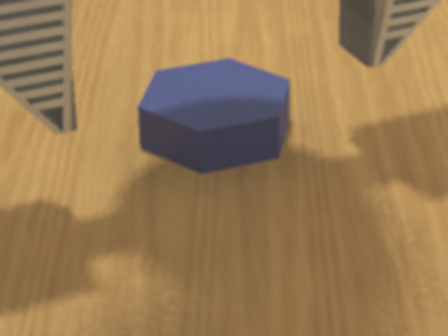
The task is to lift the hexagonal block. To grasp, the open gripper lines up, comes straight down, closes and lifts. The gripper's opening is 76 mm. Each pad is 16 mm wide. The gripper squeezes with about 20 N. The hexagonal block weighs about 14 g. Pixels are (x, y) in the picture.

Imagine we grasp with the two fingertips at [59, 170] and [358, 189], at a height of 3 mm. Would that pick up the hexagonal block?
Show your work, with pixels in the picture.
Way in: clear.
The fingers overlap it by 10 mm from their tips.
They only catch its edge, so the first finger pushes it aside.
Answer: No.
